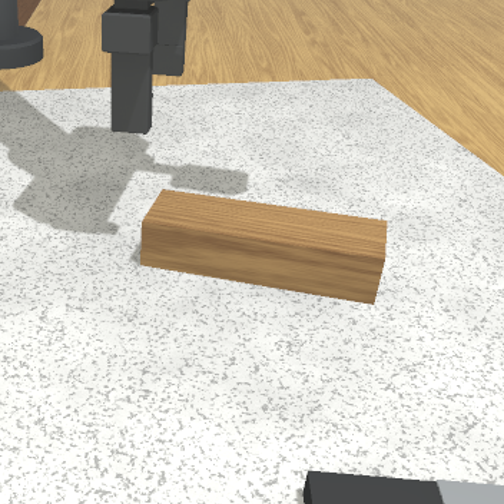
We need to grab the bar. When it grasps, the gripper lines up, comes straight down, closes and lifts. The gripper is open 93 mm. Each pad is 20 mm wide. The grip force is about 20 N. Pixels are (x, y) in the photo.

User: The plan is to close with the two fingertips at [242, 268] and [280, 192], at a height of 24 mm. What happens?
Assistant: It's held firmly, and lifts cleanly.
